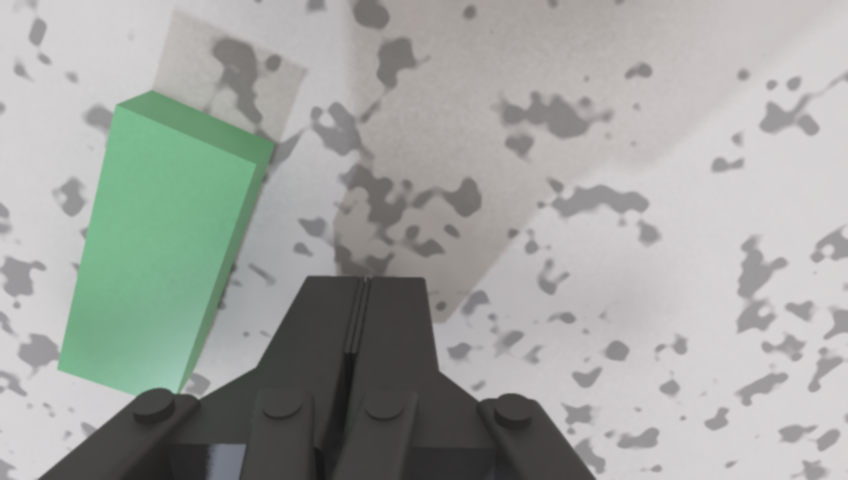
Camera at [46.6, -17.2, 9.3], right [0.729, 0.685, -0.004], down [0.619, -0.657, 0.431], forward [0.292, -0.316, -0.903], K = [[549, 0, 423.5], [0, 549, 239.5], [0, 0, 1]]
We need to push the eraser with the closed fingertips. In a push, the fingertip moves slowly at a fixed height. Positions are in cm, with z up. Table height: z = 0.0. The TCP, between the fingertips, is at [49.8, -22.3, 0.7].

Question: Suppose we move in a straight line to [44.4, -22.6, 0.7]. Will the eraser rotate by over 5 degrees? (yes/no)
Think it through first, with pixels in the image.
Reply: The push goes from [367, 328] to [94, 145].
In the image, it goes mostly left.
The center of mass is at [162, 260]. Projected to the push's height, it's at [158, 264].
The push's line passes above the center of mass.
Pushing left, above the center of mass, turns it counterclockwise.
Answer: yes

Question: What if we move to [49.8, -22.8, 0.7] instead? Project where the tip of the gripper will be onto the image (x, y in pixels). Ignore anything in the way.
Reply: [350, 344]
